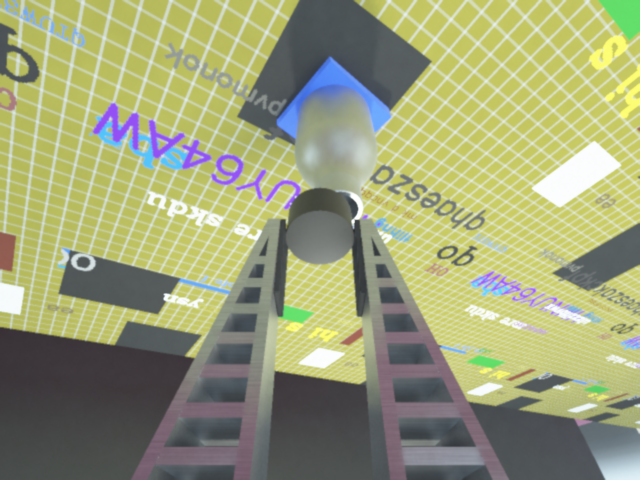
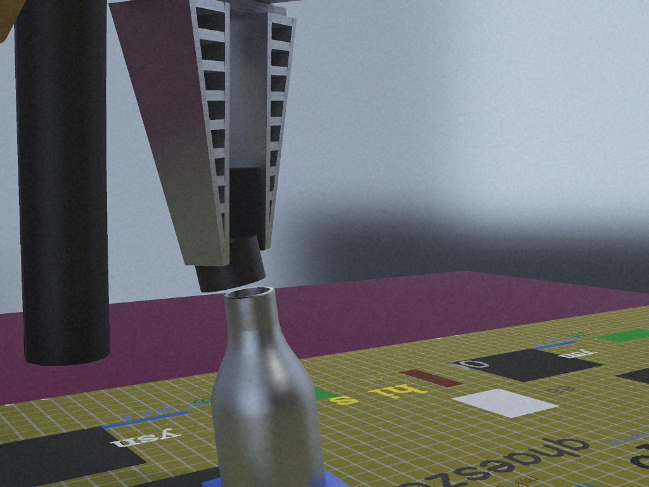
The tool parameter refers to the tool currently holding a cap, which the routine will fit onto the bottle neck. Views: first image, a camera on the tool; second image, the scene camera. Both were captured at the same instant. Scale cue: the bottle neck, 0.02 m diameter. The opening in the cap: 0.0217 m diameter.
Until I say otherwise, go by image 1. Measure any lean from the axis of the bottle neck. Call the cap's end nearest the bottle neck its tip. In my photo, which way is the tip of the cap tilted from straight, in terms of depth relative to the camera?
Away from the camera
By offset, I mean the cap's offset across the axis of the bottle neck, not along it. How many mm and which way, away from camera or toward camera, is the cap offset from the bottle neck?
2.1 mm toward the camera.
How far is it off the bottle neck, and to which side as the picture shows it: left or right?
8.0 mm to the left
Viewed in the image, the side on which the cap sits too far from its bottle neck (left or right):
Left
